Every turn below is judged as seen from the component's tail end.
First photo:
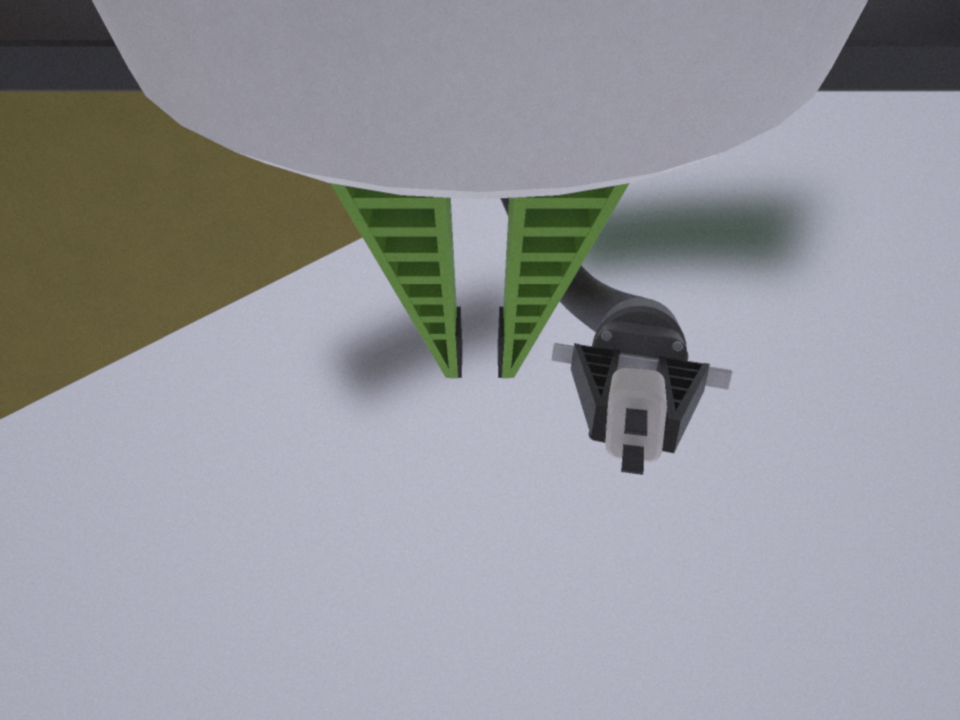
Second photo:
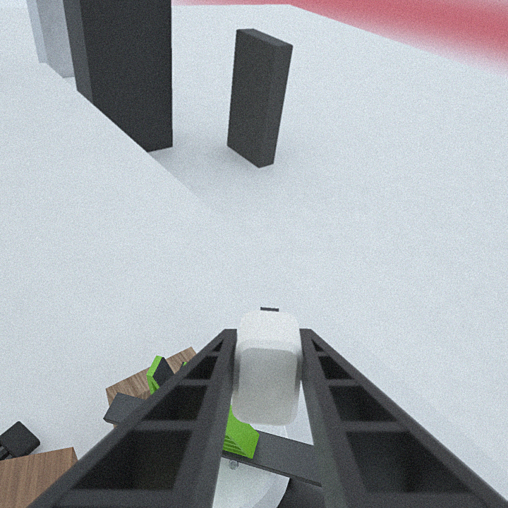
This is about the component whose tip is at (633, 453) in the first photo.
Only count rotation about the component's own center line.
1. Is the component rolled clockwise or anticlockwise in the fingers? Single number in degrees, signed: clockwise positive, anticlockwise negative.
5
